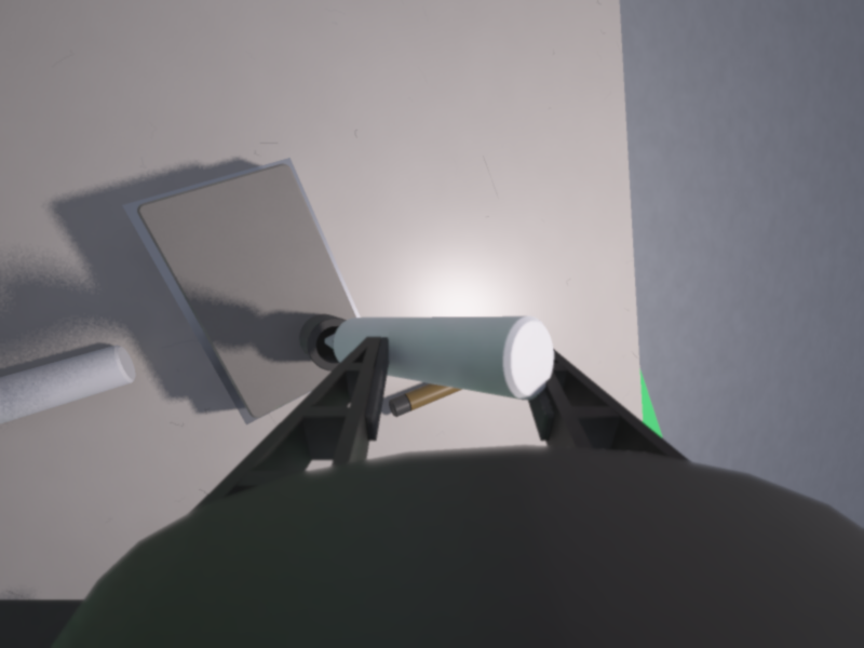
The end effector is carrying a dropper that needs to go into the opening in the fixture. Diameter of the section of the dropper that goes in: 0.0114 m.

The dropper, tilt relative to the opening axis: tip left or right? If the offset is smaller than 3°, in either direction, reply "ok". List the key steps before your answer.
Tip at [327, 340]
50 mm back along its center line: [420, 348]
If it were straight, that would be at [368, 366]
The difference has a component of 55.3 px right
At about 3.81 px/mm, that's 55.3 / 3.81 = 14.5 mm
Its rear end leans asin(14.5 / 50) = 17° that way, so its tip points left
So: Left
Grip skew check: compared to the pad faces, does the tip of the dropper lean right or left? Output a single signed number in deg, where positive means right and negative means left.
-42
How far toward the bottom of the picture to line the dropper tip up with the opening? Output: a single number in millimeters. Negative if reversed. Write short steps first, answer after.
Tip at [327, 340], opening at [335, 344]
Gap along the axis ≈ 2.1 mm
Pushed straight in, it lands at [326, 340]
Its miss has a component of 5.1 px toward the top of the picture
Scale that way ≈ 2.76 px/mm
Offset = 5.1 / 2.76 = 1.8 mm
So: 1.8
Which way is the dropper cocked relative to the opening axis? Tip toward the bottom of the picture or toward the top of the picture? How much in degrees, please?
3° down
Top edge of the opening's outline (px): [335, 325]
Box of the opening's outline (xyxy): [316, 325, 354, 363]
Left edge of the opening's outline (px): [316, 345]
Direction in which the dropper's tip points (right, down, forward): [-0.67, -0.01, 0.74]
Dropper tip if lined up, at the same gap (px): [336, 345]
